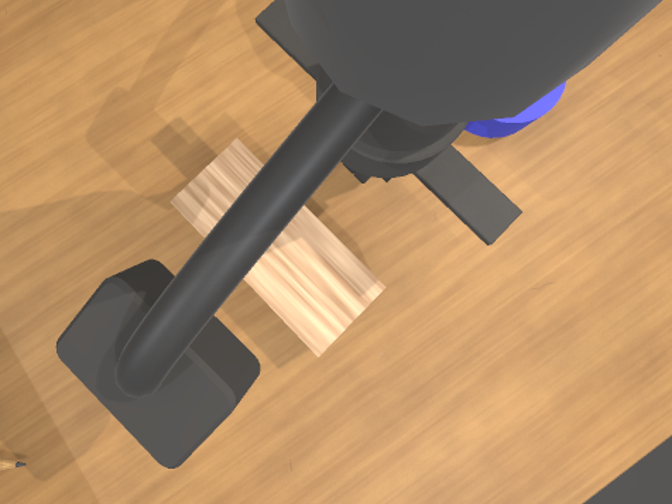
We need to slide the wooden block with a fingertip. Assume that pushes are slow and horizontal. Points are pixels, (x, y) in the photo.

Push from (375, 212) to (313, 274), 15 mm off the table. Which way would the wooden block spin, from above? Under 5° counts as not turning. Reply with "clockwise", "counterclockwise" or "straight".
clockwise
